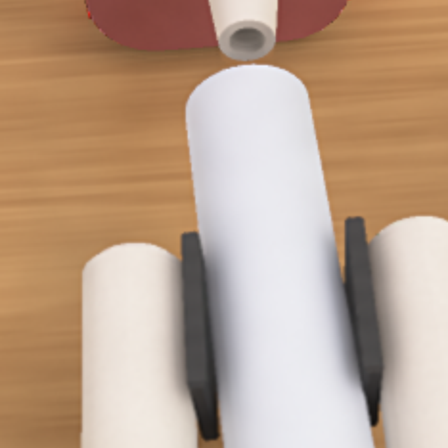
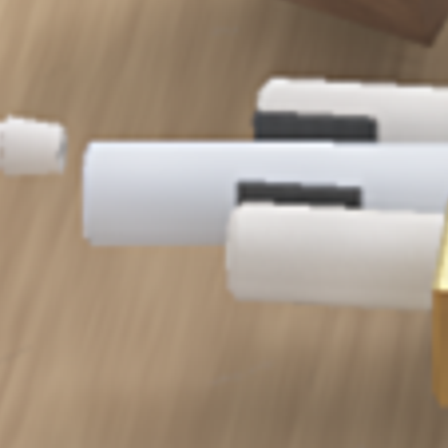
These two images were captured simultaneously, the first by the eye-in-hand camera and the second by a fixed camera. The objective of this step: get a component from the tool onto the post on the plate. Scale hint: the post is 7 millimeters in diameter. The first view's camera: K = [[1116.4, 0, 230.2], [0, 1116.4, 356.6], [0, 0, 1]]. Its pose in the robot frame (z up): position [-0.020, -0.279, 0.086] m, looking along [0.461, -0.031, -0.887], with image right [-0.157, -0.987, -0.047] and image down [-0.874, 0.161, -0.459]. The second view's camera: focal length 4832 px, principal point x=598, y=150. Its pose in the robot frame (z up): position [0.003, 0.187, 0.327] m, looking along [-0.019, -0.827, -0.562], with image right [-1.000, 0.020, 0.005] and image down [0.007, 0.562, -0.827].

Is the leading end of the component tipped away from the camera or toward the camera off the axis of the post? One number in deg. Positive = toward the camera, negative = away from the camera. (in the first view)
-1

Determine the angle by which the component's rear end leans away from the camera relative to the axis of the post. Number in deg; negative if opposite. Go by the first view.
-1

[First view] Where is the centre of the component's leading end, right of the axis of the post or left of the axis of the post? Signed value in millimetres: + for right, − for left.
-0.5

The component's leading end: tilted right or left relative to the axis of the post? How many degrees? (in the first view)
left, 3°

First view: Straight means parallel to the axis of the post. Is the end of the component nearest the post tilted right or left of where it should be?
left

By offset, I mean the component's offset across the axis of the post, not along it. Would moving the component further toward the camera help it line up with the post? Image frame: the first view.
Yes

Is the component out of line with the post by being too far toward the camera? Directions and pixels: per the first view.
No
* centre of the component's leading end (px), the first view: x=246, y=106
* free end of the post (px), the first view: x=247, y=40
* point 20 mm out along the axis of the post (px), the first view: x=261, y=213
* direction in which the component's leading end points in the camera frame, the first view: [-0.11, -0.87, 0.48]
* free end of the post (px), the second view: x=62, y=149
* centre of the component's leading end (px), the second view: x=89, y=194
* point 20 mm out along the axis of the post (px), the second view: x=229, y=158
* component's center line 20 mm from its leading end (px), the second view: x=257, y=194
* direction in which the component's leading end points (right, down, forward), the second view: [-1.00, 0.00, 0.03]
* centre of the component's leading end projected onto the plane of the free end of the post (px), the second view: x=64, y=192
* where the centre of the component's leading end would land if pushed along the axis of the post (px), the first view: x=244, y=83
